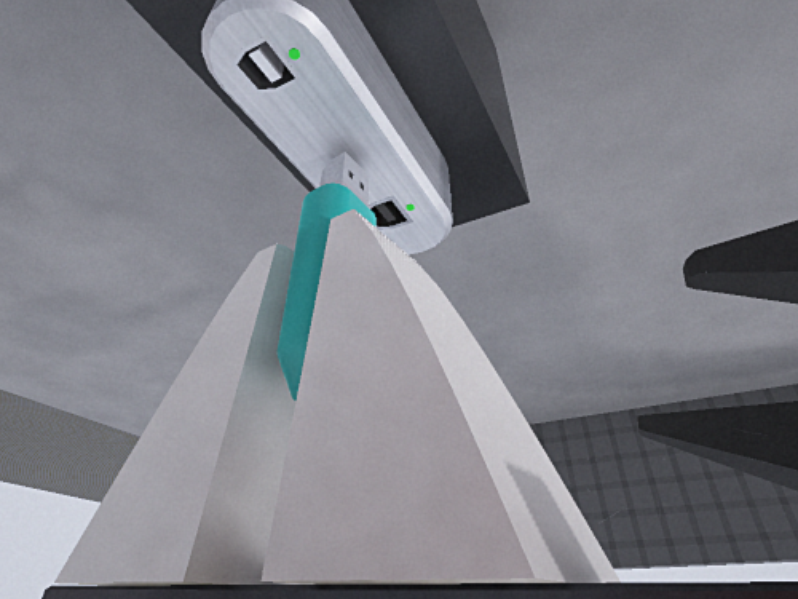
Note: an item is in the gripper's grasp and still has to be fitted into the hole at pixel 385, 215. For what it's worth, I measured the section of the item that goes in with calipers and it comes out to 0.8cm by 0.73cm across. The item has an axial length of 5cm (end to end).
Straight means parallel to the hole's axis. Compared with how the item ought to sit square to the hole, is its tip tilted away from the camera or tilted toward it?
Away from the camera
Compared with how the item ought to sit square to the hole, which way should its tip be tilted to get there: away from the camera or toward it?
Toward it
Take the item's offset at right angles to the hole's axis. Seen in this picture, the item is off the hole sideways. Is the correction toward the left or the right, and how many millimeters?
Toward the right, 10 mm
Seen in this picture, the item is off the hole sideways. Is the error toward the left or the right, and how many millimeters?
Toward the left, 10 mm
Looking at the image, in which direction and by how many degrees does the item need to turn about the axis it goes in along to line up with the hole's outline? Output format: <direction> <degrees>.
clockwise 7
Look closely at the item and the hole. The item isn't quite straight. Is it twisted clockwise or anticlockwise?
anticlockwise
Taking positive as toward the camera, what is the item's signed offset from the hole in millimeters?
+16 mm
